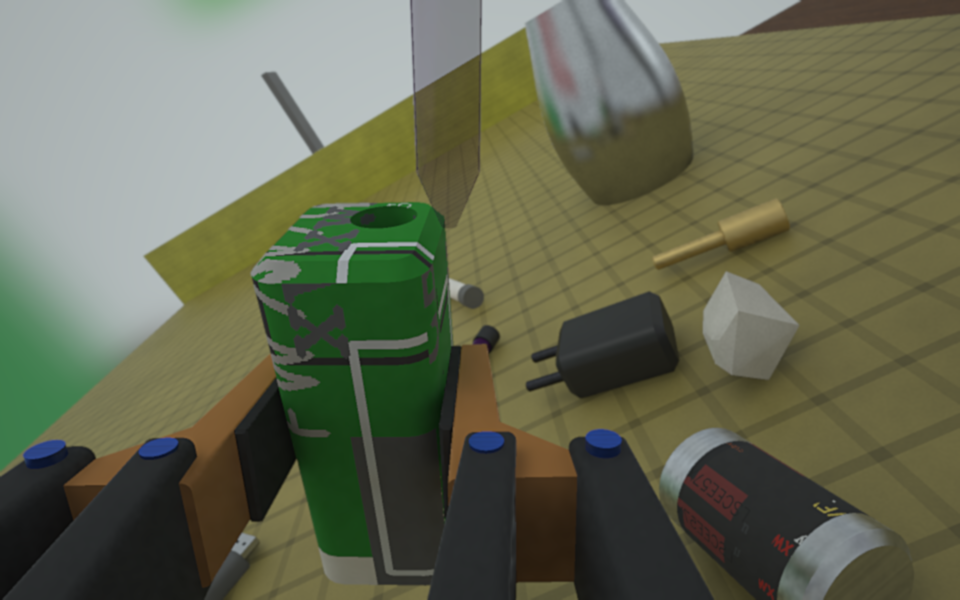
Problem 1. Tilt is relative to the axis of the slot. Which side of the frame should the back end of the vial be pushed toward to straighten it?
Left
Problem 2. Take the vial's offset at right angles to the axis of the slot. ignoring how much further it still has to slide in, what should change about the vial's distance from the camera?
make it farther
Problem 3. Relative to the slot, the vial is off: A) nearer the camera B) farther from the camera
A
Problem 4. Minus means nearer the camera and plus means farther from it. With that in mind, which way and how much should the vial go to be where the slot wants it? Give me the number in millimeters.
+15.1 mm
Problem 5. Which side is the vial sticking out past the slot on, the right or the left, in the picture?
right
